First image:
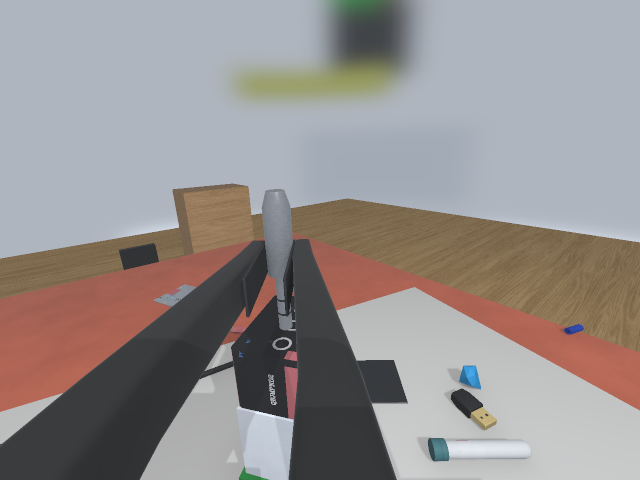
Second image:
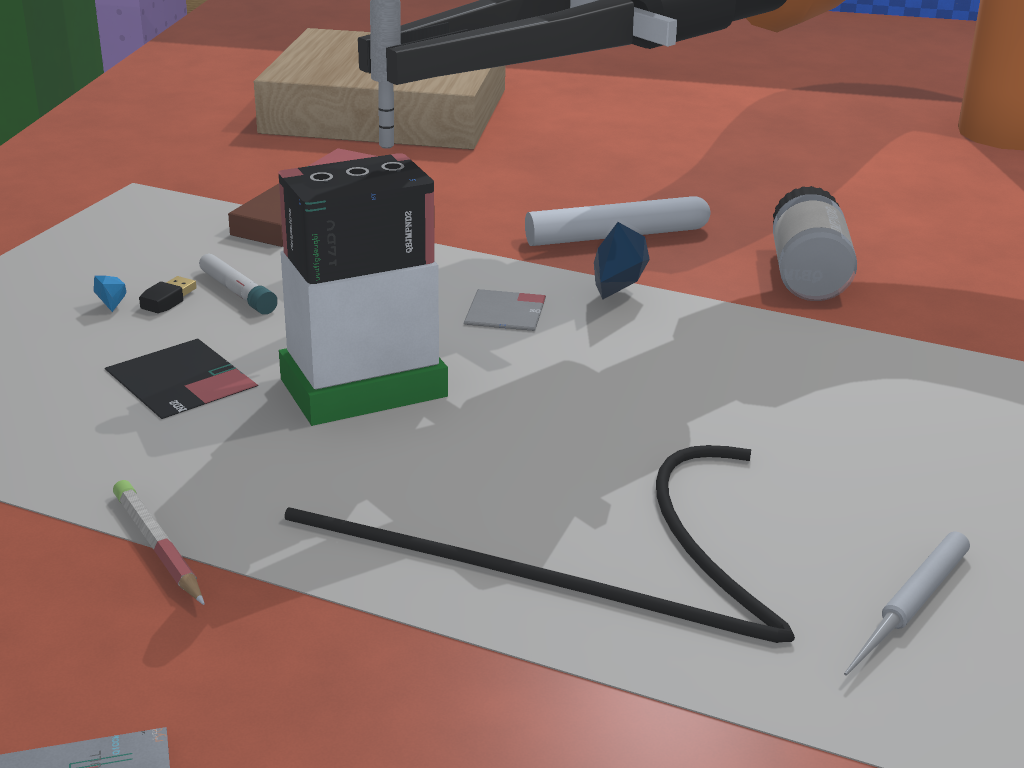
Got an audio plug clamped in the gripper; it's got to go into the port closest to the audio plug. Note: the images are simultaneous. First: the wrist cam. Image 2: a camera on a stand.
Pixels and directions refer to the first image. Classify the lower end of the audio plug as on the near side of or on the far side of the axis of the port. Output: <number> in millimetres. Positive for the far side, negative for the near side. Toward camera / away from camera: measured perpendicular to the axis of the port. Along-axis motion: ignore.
1
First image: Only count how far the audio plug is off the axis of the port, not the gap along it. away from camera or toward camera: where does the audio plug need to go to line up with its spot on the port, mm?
toward camera, 1 mm
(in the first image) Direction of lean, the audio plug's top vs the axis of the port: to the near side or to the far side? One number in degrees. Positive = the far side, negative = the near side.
-1
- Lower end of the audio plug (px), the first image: (286, 327)
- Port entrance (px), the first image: (282, 343)
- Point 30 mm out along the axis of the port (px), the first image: (277, 290)
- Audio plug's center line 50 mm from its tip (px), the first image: (278, 231)
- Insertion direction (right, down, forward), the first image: [0.03, 0.95, 0.30]
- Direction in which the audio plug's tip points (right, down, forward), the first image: [0.03, 0.95, 0.32]
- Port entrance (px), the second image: (392, 166)
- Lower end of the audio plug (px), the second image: (386, 146)
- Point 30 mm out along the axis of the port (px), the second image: (391, 98)
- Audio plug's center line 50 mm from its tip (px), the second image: (385, 30)
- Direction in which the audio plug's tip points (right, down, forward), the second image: [-0.03, 0.87, 0.49]
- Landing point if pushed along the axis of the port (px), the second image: (387, 165)
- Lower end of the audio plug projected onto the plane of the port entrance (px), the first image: (287, 341)
